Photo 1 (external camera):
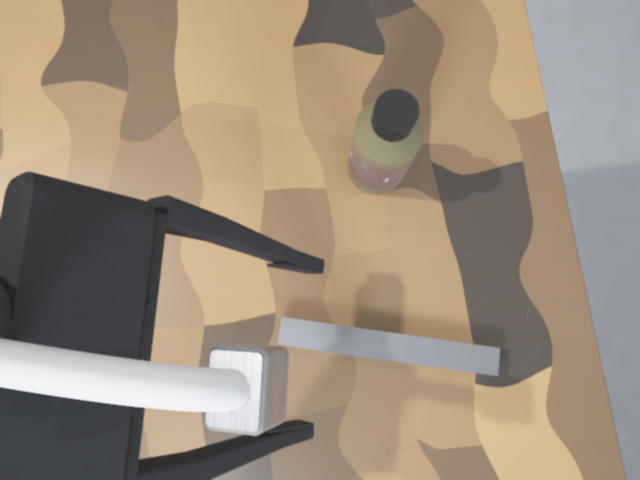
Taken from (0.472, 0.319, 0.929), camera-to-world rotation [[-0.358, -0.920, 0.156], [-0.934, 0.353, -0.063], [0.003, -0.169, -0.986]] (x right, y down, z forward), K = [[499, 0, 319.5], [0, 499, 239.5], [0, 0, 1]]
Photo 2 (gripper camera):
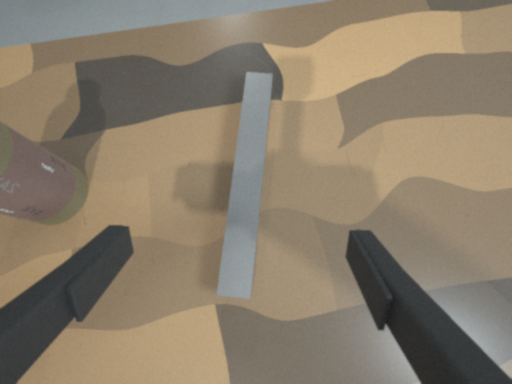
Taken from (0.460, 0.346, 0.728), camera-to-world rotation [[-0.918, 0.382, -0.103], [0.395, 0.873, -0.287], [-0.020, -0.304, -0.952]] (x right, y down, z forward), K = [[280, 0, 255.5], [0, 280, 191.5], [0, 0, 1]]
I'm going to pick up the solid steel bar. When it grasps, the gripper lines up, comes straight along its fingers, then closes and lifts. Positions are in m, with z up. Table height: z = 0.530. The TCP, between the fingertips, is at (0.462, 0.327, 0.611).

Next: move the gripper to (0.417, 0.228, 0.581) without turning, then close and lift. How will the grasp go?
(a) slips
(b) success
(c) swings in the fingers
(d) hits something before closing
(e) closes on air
e

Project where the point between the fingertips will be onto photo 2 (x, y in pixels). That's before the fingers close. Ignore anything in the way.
(249, 75)

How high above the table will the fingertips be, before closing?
0.051 m
